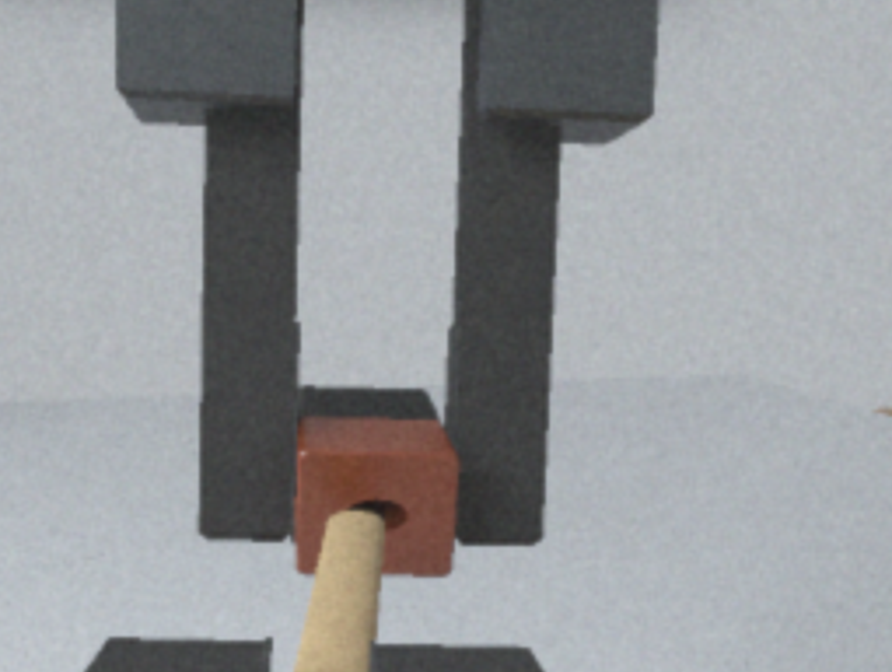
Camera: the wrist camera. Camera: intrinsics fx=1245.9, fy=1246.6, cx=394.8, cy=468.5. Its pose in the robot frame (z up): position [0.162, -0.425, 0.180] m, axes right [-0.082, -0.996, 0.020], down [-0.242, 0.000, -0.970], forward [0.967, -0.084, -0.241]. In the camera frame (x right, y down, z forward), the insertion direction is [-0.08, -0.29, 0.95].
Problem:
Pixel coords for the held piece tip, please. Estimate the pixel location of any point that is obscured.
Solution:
(356, 524)
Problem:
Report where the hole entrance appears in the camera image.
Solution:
(377, 515)
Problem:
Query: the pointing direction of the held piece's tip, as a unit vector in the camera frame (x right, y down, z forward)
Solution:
[0.01, -0.24, 0.97]
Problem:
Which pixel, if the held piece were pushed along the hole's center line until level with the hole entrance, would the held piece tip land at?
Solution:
(353, 507)
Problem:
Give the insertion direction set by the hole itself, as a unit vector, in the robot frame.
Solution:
[1.00, 0.00, 0.05]
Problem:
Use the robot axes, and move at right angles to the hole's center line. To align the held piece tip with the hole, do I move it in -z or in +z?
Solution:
-z
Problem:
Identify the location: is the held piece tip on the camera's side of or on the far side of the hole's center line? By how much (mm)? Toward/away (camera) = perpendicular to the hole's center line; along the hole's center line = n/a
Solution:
Camera's side, 1.8 mm
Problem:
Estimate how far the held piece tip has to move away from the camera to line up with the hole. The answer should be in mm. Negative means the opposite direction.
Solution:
1.8
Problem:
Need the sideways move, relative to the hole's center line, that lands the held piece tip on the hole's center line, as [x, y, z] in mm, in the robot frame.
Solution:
[0.1, -3.2, -1.2]
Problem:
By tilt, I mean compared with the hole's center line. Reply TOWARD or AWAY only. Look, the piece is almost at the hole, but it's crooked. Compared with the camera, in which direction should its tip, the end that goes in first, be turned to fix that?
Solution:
TOWARD
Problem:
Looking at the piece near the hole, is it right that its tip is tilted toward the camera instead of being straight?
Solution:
No
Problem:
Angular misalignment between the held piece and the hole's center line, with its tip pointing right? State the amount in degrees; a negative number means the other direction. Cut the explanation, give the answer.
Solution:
4.9
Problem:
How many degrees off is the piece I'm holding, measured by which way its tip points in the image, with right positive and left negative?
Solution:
4.9°
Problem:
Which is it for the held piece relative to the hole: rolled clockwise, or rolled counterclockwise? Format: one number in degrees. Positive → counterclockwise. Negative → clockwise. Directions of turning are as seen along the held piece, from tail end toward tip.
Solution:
0.4
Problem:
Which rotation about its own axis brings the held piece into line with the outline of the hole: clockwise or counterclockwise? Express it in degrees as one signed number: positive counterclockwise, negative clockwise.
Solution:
-0.4
